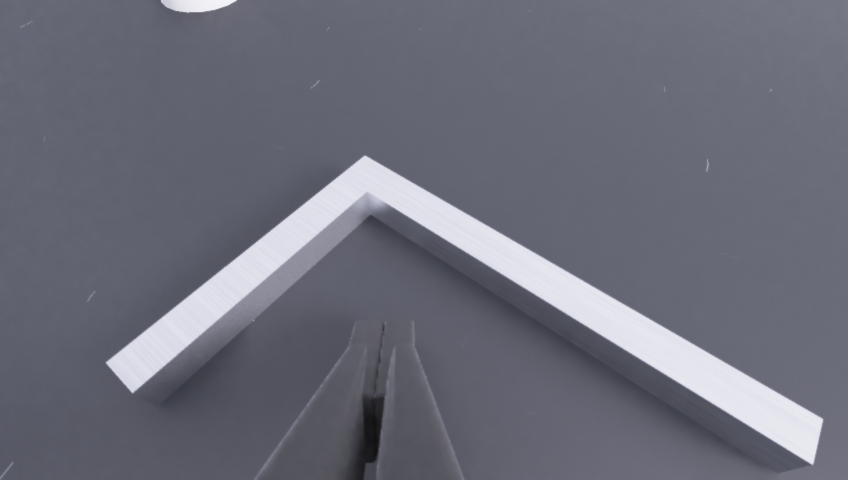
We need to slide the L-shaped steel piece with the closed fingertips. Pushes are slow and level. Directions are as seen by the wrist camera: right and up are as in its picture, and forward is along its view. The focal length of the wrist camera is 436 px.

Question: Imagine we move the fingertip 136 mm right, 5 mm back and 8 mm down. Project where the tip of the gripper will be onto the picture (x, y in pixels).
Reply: (830, 378)

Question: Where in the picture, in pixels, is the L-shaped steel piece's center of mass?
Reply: (432, 281)

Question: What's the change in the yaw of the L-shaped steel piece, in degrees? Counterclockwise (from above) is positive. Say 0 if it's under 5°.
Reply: 13
